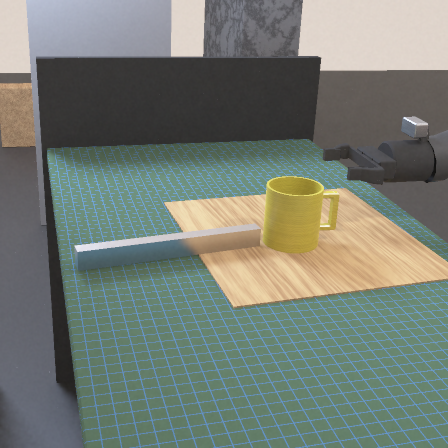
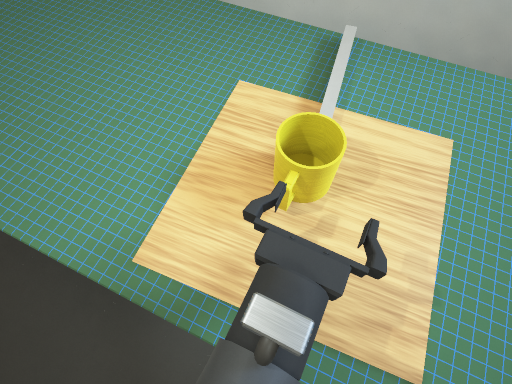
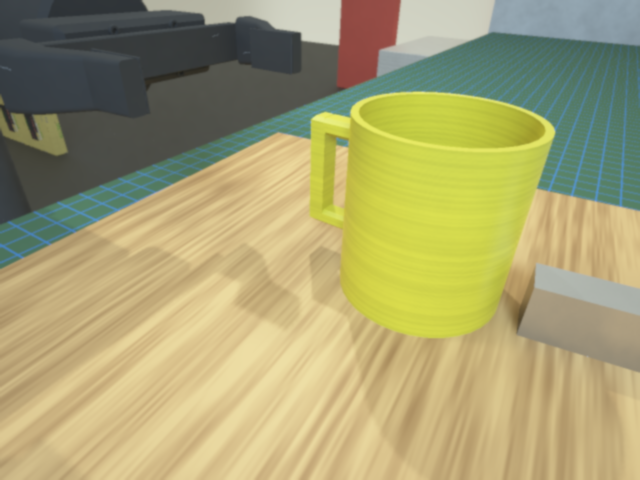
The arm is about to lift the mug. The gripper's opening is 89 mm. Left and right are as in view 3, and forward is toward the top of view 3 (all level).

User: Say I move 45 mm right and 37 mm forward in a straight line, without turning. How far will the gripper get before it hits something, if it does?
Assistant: All the way
